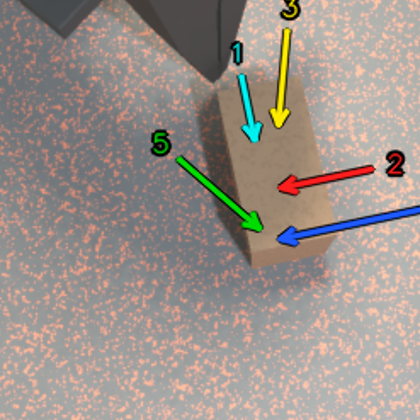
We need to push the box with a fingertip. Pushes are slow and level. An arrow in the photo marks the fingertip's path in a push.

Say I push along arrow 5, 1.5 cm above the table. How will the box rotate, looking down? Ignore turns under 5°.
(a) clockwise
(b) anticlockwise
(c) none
b
